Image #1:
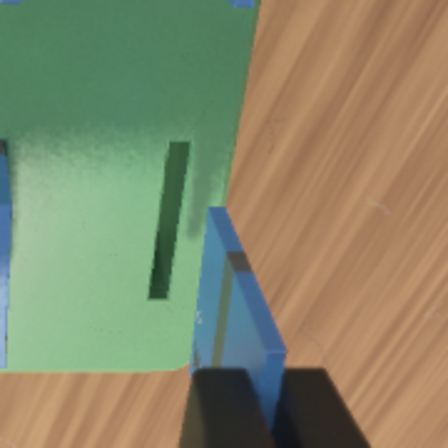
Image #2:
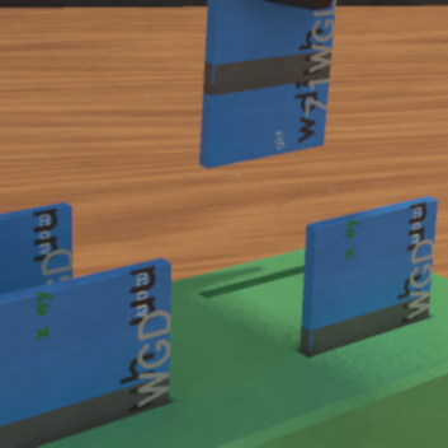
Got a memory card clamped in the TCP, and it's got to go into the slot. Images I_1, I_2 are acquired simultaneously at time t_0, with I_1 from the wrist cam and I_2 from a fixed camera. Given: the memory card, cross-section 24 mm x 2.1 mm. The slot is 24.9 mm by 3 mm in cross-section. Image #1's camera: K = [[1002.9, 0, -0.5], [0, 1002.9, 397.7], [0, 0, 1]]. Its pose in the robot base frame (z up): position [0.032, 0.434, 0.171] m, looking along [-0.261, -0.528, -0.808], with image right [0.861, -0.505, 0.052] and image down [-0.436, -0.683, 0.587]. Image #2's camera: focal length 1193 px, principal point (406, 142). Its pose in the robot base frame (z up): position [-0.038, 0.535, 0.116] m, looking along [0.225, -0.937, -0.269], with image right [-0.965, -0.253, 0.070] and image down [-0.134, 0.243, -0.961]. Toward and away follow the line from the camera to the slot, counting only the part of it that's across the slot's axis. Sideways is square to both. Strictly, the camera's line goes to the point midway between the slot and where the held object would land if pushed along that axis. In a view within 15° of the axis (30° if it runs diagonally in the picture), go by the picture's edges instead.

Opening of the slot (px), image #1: (168, 224)
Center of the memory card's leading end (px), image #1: (205, 292)
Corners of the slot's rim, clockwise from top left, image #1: (169, 142), (191, 142), (168, 299), (148, 299)
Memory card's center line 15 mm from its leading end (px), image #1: (228, 357)
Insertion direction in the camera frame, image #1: [-0.05, -0.59, 0.81]
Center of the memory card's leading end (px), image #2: (263, 155)
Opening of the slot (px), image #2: (265, 277)
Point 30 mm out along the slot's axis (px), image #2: (272, 101)
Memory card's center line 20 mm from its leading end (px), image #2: (272, 33)
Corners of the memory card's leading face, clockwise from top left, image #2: (198, 165), (315, 142), (323, 146), (207, 169)
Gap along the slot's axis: 21.0 mm
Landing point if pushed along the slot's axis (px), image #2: (259, 277)
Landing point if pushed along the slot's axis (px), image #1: (174, 219)
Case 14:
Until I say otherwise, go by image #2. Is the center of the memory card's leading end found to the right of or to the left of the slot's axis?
Left
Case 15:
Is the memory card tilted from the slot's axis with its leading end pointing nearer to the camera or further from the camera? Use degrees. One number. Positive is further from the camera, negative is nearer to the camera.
2.1
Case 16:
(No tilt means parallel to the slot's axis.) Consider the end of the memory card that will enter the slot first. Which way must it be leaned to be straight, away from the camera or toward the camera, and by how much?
Toward the camera, 2.1°
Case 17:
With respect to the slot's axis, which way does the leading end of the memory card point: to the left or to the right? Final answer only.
Left
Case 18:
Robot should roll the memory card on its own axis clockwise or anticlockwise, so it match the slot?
clockwise
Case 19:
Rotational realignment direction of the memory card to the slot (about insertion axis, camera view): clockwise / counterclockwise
clockwise
